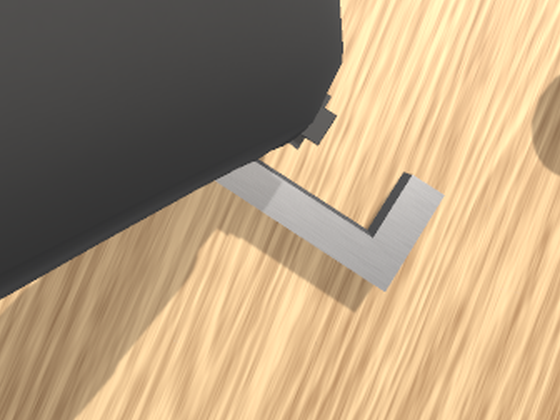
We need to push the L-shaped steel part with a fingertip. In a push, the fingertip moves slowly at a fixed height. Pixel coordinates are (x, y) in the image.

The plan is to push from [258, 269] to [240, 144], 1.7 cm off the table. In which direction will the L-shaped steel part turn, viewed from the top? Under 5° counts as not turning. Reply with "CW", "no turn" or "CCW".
CW

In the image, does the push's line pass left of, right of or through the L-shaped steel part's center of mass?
Left of it
